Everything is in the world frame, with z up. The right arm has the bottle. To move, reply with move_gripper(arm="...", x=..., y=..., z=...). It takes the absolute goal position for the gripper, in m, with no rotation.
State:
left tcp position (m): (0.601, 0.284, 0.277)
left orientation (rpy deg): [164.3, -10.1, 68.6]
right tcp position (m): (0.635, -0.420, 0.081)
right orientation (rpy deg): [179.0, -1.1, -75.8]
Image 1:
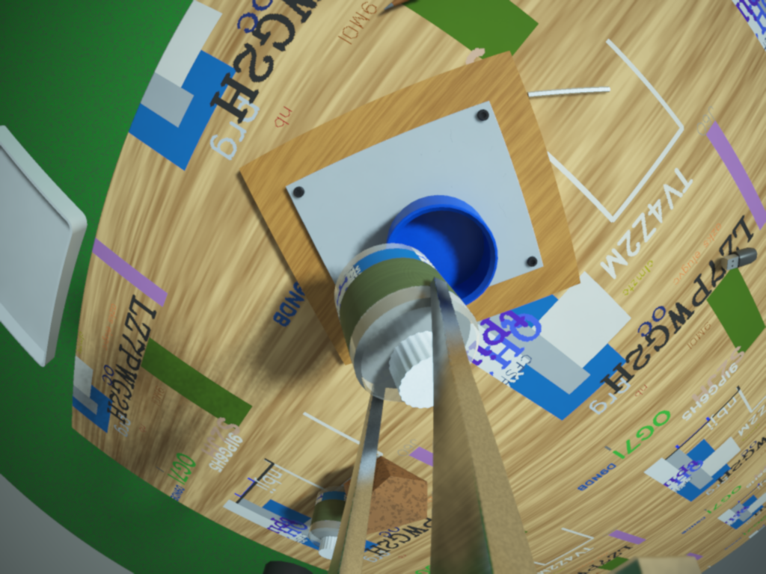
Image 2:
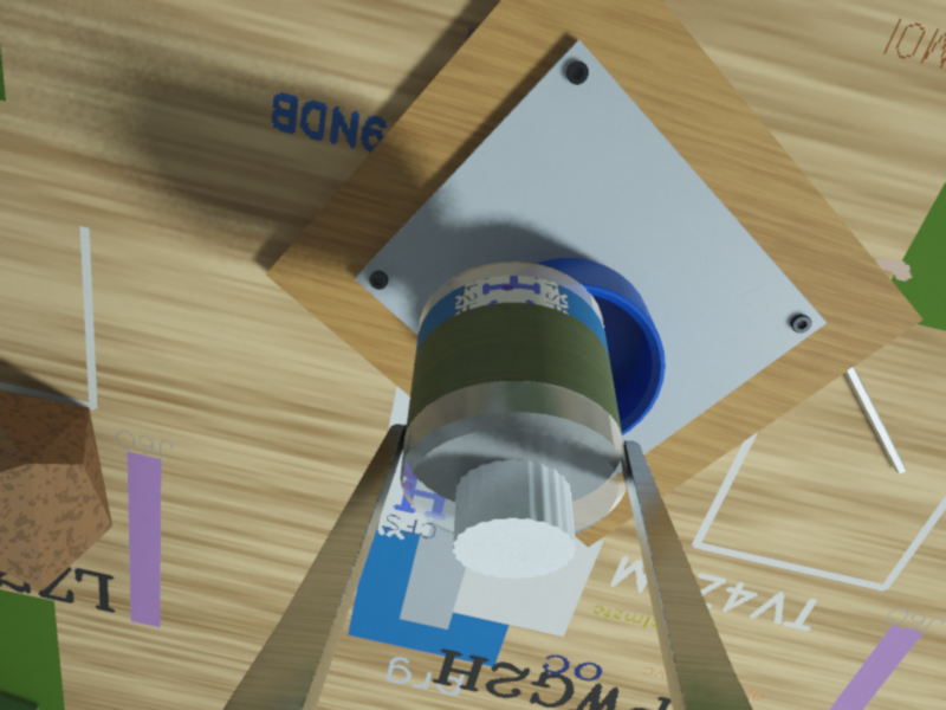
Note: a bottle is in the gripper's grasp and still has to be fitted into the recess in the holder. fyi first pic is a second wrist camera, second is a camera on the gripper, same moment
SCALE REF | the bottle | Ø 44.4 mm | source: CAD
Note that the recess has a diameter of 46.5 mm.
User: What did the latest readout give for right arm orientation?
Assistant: [179.0, -1.1, -75.8]
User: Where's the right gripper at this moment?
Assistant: (0.635, -0.420, 0.081)
